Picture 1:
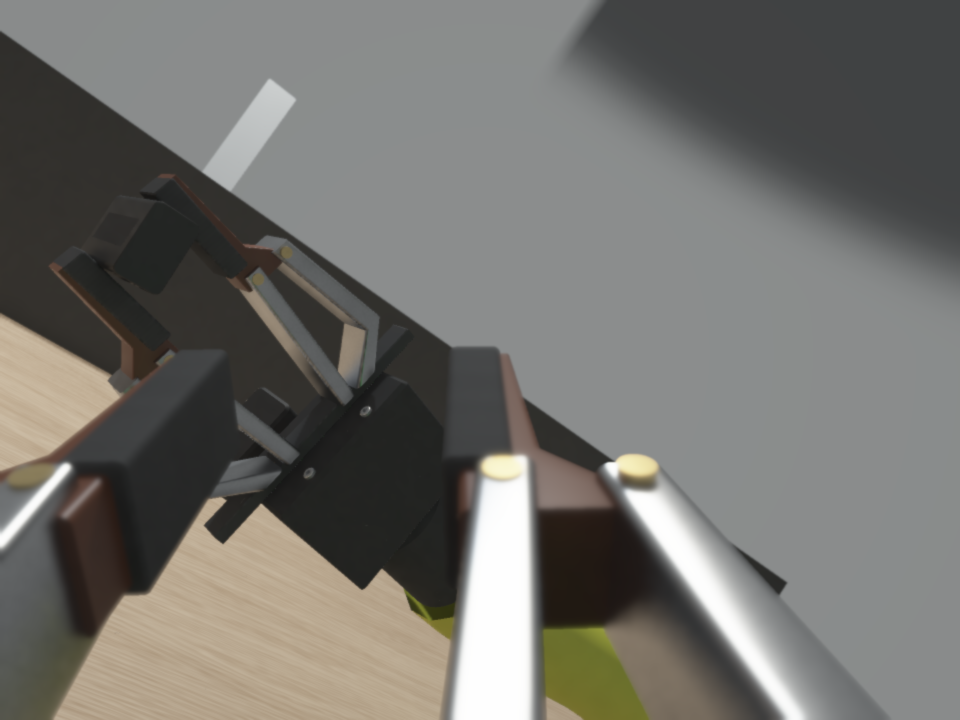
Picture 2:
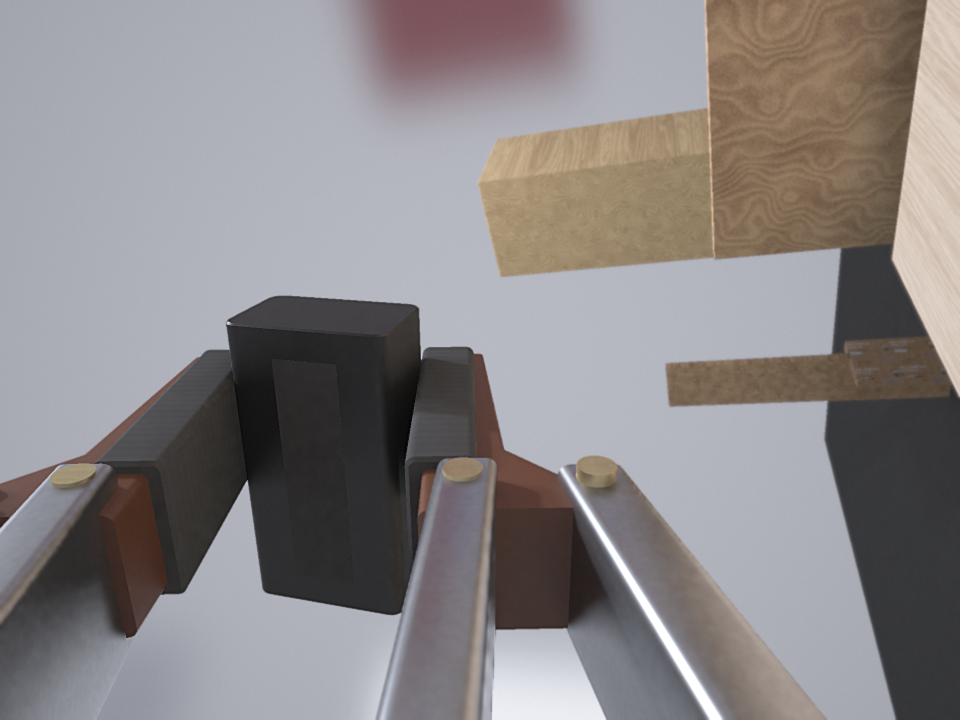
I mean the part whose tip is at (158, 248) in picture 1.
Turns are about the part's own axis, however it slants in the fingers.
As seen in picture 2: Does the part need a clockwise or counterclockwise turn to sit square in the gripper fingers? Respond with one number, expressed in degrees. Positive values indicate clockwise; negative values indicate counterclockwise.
-15
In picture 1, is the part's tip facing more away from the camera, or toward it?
toward
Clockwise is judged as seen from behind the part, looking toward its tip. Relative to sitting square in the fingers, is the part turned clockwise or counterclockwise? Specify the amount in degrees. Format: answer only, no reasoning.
clockwise, 15°
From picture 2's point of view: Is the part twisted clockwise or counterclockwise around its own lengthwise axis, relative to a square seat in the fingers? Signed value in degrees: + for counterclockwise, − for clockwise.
-15
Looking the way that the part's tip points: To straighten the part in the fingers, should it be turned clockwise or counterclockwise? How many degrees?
counterclockwise, 15°
